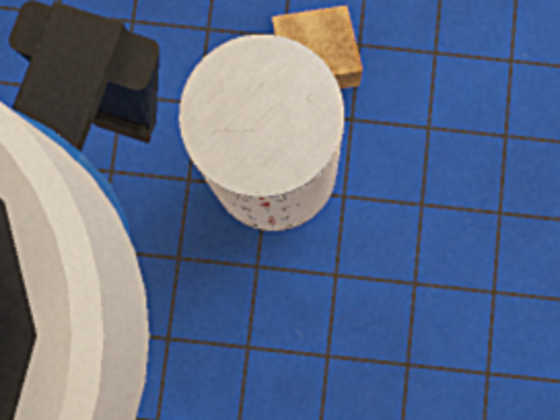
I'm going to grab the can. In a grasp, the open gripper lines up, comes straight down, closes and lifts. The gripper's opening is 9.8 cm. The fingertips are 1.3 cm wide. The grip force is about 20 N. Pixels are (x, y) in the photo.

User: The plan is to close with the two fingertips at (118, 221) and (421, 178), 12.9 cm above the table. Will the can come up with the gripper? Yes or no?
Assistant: No
